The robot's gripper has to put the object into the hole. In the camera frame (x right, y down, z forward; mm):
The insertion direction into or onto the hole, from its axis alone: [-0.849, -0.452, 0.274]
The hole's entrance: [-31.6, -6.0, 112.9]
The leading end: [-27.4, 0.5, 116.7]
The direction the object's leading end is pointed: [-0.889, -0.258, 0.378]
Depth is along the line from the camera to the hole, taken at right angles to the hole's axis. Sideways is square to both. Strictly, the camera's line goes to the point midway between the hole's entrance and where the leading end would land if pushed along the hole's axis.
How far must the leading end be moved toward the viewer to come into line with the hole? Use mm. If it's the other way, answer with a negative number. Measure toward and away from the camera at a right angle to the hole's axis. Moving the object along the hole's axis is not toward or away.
6.0
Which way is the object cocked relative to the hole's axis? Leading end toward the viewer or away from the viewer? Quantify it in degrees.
Away, 8°
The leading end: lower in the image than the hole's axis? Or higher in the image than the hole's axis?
Lower
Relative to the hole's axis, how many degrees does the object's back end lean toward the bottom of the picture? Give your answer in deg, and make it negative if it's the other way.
-10
